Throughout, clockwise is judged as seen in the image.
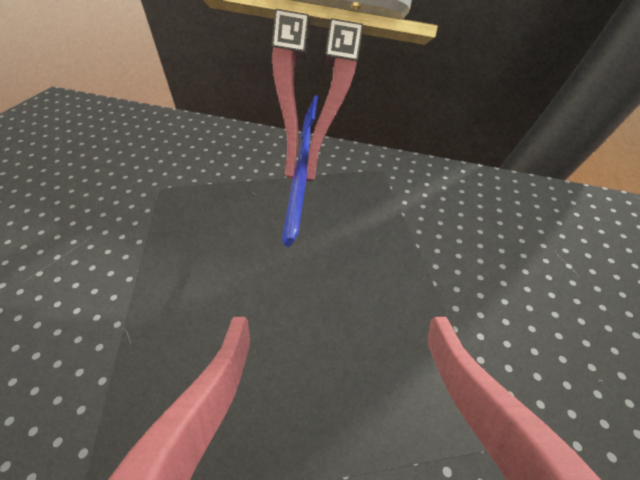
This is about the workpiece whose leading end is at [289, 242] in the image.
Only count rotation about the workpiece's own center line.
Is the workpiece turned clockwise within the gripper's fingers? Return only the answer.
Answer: Yes
